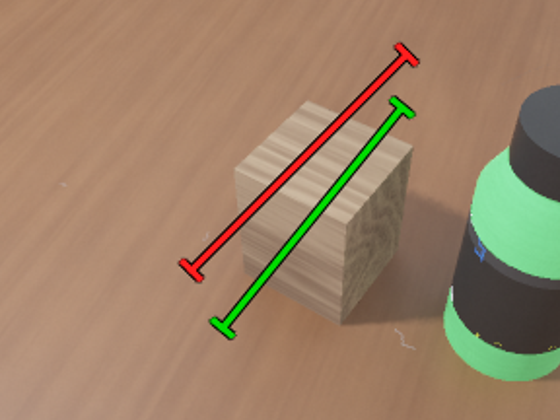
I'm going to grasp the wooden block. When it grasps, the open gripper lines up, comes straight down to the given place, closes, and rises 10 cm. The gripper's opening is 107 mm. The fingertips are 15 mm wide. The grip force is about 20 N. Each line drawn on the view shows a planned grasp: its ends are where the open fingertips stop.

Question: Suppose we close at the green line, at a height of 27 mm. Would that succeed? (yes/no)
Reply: yes
